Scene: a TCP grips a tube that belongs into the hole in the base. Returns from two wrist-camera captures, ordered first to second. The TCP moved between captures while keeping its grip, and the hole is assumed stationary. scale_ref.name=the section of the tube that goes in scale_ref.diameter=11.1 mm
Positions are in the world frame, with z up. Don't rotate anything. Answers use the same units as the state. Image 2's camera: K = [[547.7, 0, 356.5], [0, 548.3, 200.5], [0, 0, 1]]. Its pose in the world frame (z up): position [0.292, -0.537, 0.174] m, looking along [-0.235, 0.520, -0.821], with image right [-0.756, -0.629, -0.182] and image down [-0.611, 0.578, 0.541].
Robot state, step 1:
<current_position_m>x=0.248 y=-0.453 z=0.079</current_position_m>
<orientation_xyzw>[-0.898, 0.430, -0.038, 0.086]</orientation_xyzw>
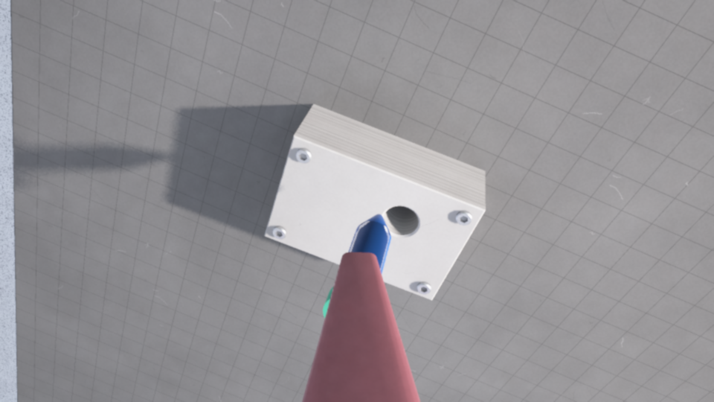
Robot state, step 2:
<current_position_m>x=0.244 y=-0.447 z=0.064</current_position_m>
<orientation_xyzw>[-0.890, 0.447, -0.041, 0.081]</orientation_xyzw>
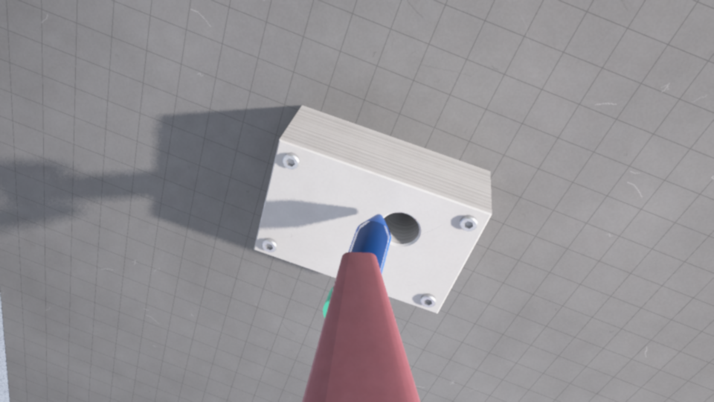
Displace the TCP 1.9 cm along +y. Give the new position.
x=0.244 y=-0.428 z=0.064
